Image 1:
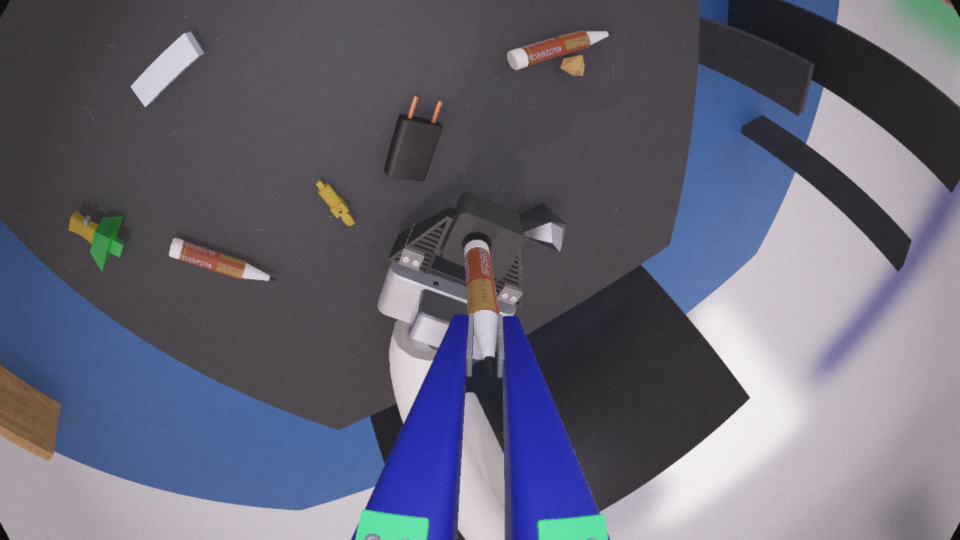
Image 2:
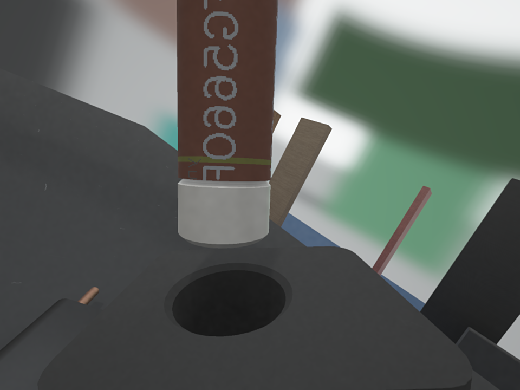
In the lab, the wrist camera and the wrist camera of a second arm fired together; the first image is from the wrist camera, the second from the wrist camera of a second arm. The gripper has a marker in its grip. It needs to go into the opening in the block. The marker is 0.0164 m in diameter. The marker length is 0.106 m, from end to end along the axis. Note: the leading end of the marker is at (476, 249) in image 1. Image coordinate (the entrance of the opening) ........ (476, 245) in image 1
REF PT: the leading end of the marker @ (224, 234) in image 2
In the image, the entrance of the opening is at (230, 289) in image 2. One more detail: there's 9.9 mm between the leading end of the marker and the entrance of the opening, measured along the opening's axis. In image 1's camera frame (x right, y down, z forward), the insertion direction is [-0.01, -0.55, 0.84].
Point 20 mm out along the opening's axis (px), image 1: (476, 260)
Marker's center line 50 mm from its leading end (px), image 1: (481, 295)
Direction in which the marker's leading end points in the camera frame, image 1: [-0.06, -0.54, 0.84]
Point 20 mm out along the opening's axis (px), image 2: (226, 182)
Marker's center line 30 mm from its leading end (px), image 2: (227, 65)
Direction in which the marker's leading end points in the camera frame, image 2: [-0.04, 0.99, 0.12]
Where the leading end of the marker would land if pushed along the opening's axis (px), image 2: (226, 283)
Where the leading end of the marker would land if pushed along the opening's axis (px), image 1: (476, 242)
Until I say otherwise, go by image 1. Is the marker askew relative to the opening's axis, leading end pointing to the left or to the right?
Left
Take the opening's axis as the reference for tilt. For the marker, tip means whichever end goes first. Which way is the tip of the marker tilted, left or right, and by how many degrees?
Left, 3 degrees
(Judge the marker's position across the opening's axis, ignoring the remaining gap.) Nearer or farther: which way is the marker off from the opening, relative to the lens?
Nearer
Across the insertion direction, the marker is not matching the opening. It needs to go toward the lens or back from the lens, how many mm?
Back from the lens, 2.3 mm.
